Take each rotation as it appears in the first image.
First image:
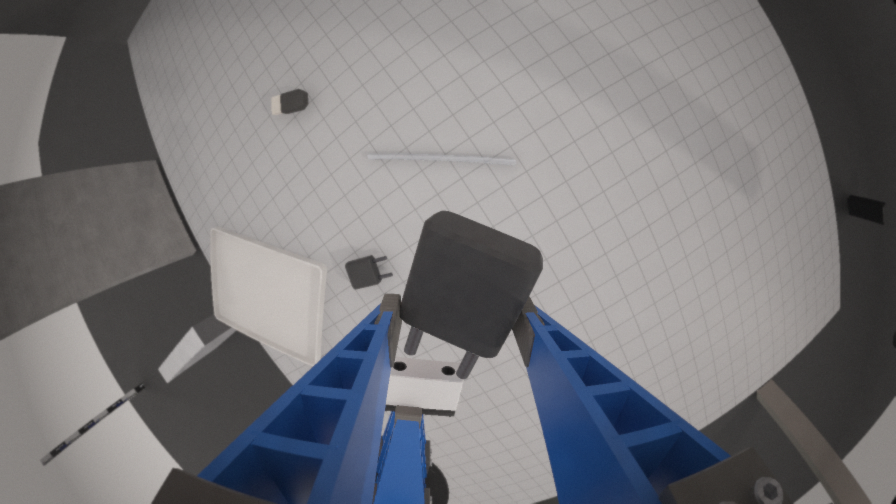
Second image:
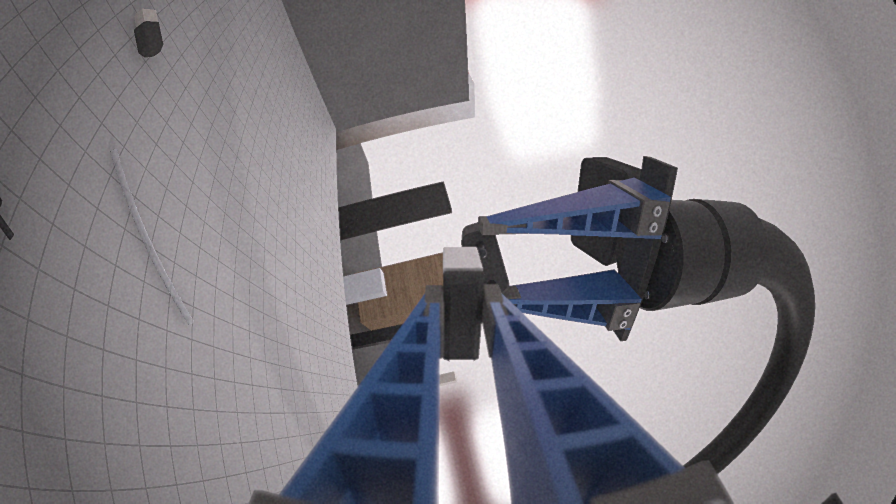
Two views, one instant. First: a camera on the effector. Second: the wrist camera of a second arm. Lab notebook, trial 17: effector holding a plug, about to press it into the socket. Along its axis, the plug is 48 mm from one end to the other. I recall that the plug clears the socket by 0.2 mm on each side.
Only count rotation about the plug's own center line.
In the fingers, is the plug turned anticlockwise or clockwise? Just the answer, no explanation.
Clockwise

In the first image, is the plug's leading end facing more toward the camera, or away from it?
Away

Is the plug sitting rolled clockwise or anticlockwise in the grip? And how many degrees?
Clockwise, 18 degrees
